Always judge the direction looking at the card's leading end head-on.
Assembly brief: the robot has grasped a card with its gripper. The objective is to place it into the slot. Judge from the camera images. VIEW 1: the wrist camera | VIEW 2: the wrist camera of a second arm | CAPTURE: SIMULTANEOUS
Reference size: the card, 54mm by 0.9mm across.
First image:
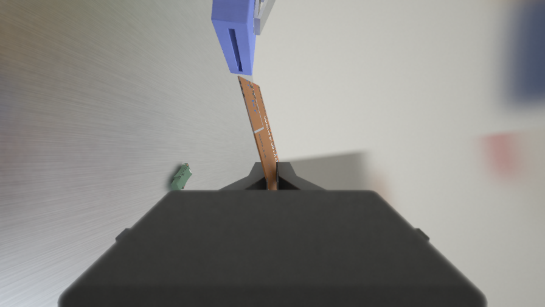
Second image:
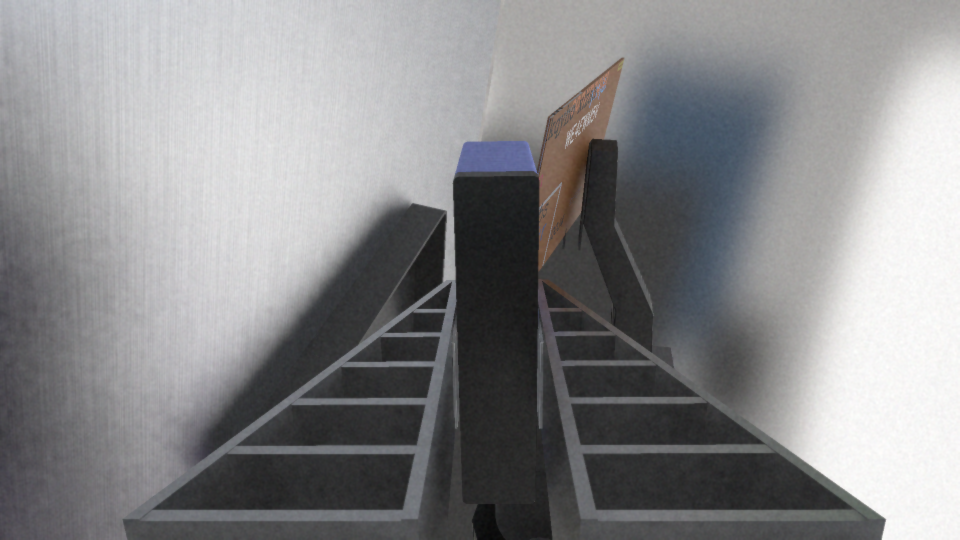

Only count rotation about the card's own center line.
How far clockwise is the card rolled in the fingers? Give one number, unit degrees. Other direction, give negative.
8
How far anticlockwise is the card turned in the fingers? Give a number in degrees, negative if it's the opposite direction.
-8
